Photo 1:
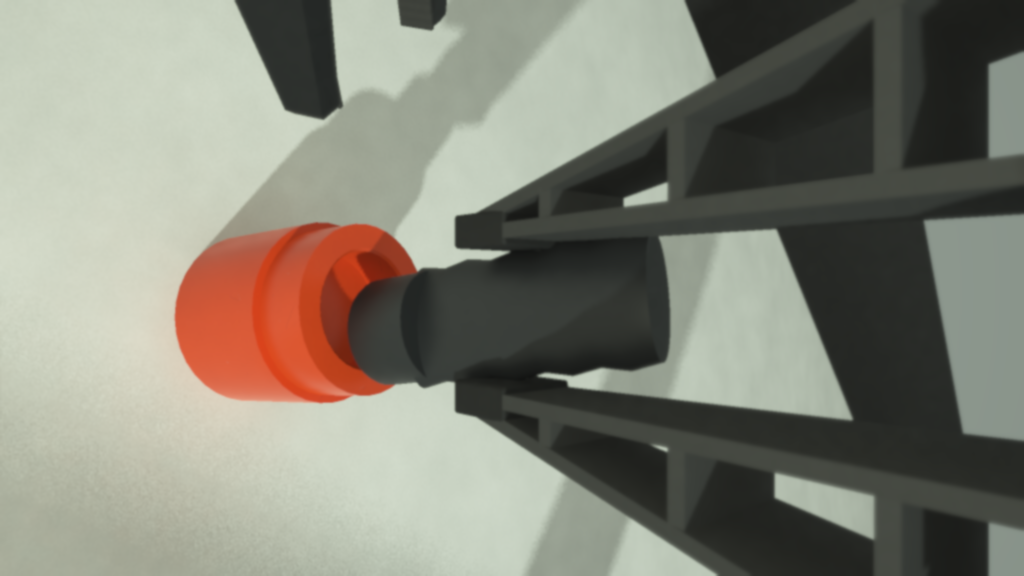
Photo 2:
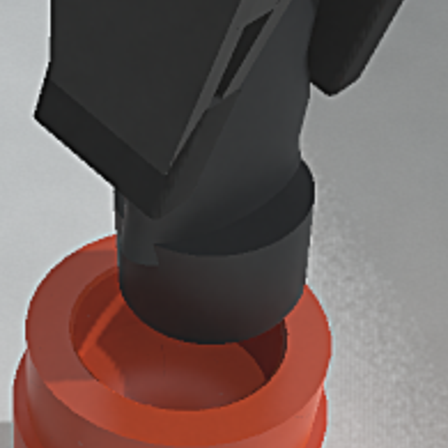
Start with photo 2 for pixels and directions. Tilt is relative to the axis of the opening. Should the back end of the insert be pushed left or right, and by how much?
Right, 5°

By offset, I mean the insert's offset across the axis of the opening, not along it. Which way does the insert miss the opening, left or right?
right

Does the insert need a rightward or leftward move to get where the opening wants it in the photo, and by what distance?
Leftward, 3.5 mm

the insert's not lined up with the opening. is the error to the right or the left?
to the right

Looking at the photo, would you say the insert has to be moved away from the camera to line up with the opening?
No

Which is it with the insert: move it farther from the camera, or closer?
Move it closer to the camera, 4.6 mm.

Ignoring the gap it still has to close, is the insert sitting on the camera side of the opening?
No
